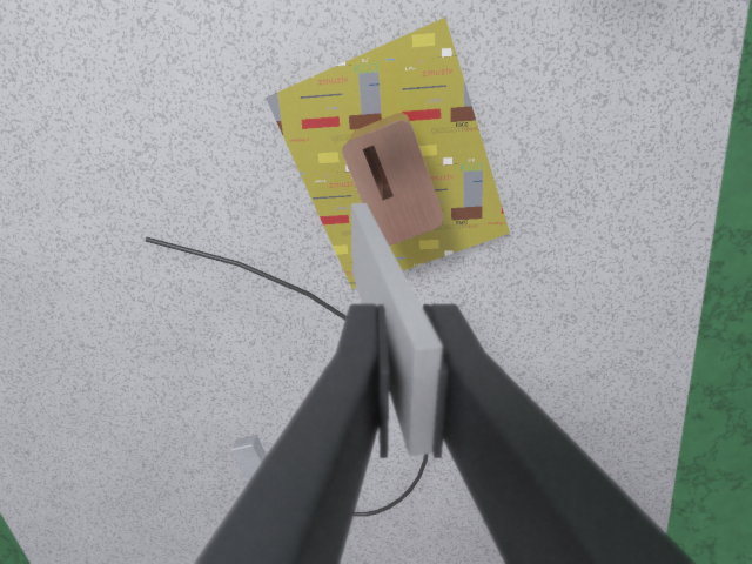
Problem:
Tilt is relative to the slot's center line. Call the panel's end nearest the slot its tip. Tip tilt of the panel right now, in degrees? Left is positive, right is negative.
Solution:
+11.5°
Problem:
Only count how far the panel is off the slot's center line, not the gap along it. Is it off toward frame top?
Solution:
No
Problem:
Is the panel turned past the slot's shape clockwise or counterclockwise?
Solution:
clockwise
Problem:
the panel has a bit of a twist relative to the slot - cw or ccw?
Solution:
cw
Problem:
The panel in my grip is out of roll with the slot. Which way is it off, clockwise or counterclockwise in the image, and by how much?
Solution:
Clockwise, by 21.8°.
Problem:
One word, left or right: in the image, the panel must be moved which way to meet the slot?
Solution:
right
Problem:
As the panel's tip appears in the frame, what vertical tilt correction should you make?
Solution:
Tip tilted down
